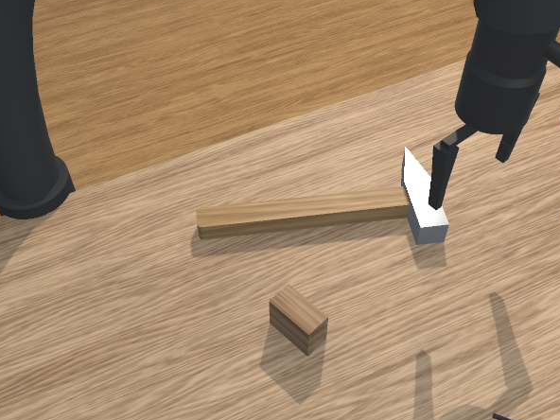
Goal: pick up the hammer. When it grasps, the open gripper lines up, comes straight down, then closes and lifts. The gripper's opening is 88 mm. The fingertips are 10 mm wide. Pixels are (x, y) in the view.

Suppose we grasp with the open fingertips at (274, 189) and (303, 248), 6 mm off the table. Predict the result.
It swings in the fingers, since they grip too far from its center of mass.
